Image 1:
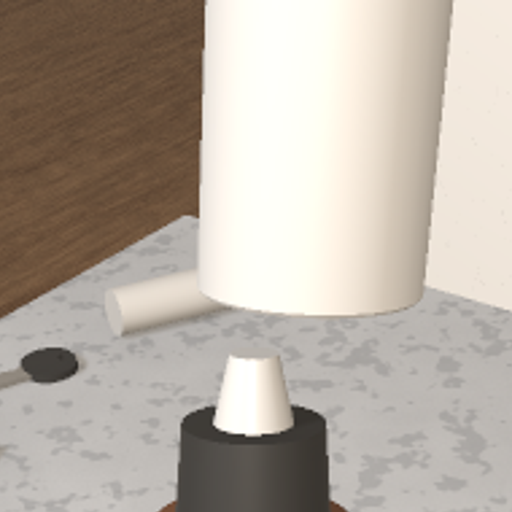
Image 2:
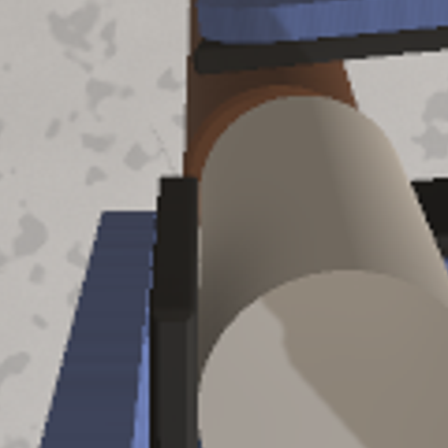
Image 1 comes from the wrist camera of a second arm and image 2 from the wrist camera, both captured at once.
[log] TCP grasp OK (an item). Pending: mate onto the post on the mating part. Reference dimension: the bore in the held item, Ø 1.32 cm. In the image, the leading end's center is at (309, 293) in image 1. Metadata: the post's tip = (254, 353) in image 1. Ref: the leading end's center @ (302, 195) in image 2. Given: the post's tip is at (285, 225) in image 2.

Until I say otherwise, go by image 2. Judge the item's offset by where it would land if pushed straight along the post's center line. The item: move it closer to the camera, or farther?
Farther
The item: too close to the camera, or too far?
Too close
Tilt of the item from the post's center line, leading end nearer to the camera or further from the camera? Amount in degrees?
2° further
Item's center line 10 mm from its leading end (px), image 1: (319, 144)
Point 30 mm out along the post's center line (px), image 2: (303, 363)
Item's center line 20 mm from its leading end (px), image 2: (317, 268)
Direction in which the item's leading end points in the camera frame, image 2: [0.00, -0.28, 0.96]
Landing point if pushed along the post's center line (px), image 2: (299, 178)
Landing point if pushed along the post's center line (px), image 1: (307, 357)
